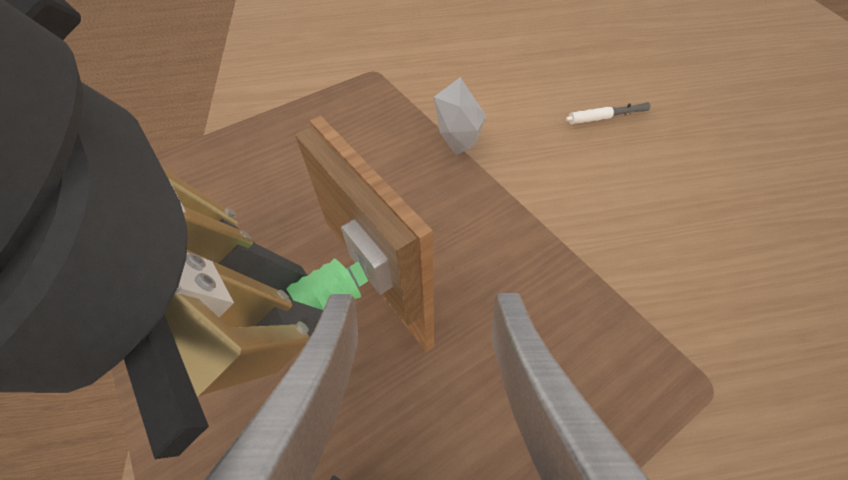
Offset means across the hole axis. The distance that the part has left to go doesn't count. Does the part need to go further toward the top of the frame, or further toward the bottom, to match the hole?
Further toward the top
